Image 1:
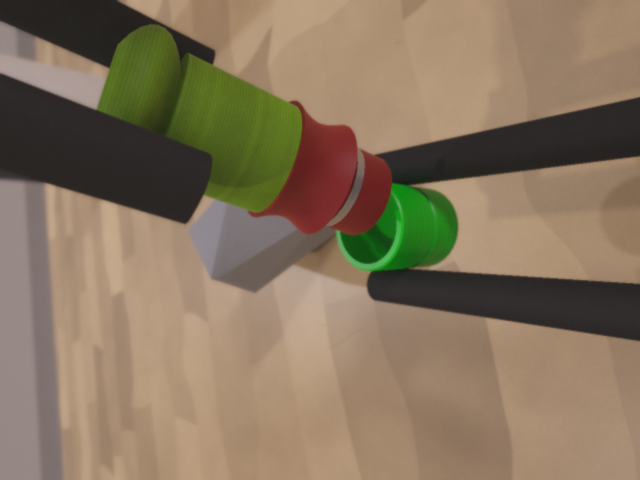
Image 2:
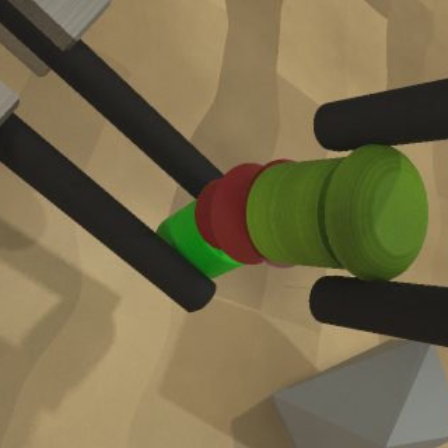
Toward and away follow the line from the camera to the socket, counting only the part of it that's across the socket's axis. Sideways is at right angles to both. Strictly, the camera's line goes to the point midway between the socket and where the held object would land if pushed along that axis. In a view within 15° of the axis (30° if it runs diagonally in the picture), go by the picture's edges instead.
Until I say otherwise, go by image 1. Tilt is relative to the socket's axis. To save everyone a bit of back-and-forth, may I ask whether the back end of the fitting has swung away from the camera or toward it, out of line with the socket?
Away
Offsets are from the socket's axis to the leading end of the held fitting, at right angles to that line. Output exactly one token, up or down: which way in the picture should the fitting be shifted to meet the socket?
down
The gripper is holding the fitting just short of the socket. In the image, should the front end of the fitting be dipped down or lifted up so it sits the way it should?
up
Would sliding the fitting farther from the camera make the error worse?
No
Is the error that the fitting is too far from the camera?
No
